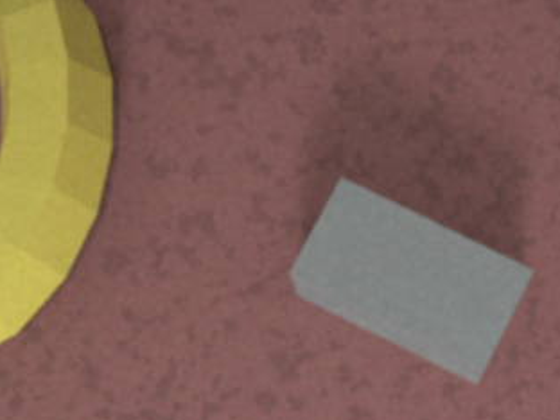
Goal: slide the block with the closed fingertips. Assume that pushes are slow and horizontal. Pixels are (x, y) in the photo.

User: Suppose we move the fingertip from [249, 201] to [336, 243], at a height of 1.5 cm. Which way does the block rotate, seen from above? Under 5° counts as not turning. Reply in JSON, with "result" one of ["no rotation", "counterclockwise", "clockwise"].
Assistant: {"result": "no rotation"}
